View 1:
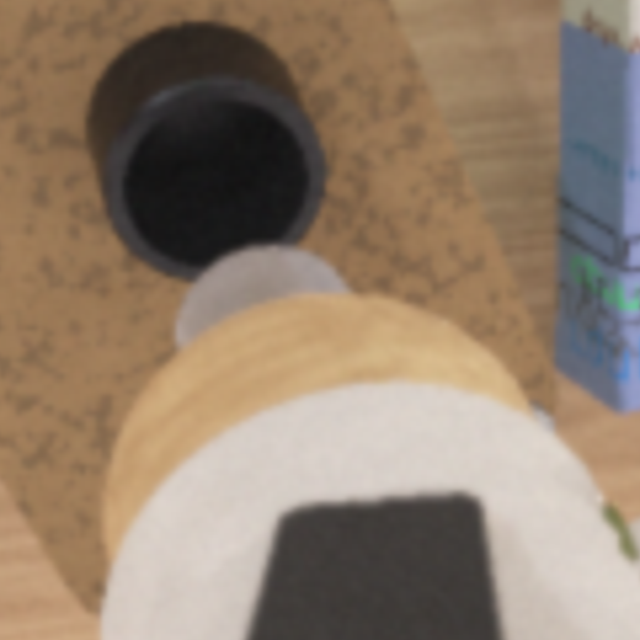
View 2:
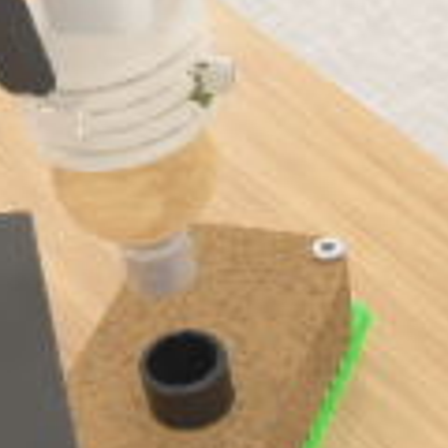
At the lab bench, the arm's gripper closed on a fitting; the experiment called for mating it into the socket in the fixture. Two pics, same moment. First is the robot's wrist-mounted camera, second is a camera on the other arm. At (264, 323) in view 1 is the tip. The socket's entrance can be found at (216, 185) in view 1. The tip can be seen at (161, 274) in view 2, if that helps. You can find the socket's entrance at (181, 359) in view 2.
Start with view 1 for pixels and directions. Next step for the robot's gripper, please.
It's lined up and straight, so guide it straight in.
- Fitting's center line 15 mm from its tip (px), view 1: (301, 428)
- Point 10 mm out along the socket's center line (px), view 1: (236, 241)
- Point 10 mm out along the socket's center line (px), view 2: (173, 324)
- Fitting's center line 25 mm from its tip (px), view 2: (136, 168)
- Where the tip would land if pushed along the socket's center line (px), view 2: (181, 359)
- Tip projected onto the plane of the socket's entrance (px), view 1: (216, 185)
